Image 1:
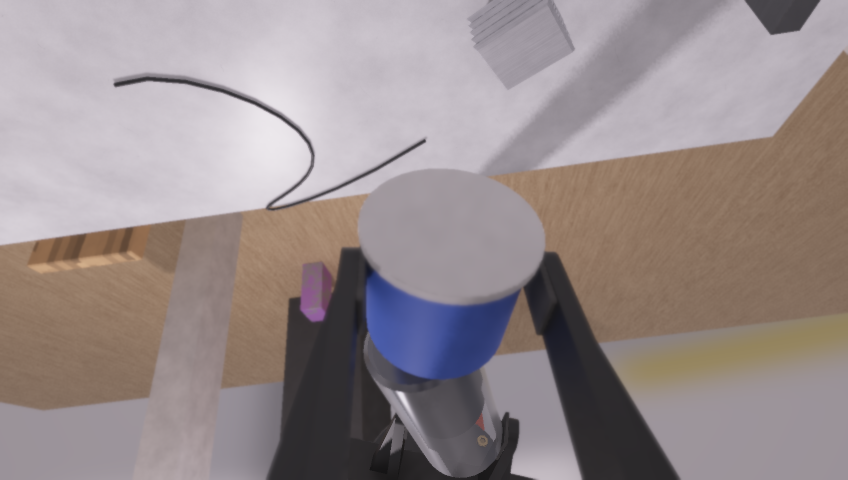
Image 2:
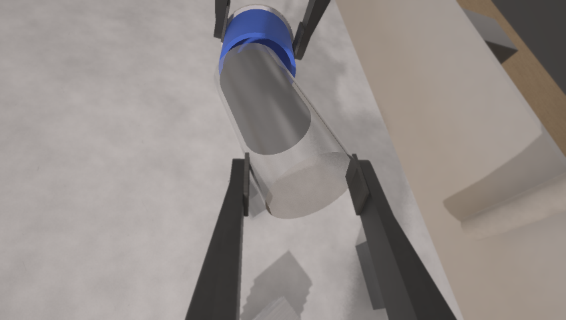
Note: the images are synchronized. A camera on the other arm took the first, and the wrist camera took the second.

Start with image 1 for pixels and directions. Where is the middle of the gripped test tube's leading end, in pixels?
(416, 336)
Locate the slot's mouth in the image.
(435, 316)
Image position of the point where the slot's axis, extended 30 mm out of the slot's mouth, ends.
(424, 380)
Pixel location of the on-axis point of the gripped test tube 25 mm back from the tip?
(439, 386)
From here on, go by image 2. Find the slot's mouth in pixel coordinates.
(257, 71)
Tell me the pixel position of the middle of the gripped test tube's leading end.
(248, 75)
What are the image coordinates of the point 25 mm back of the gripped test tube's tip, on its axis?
(270, 114)
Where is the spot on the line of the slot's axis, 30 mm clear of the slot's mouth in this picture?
(257, 114)
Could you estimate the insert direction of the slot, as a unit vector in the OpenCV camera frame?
[-0.06, -0.69, 0.72]
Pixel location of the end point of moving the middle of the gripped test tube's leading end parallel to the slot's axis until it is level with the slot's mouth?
(248, 66)
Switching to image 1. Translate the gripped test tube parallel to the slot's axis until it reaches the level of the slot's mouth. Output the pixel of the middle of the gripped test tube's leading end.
(418, 319)
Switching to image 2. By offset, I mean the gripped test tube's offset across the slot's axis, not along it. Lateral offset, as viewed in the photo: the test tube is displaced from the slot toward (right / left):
Left
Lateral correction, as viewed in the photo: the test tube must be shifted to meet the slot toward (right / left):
Right
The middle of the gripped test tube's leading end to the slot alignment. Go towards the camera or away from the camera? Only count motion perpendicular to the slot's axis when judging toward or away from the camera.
Away
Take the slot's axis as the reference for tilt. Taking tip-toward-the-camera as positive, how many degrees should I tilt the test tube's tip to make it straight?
-3 degrees
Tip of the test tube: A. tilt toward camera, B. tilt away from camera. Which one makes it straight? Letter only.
B
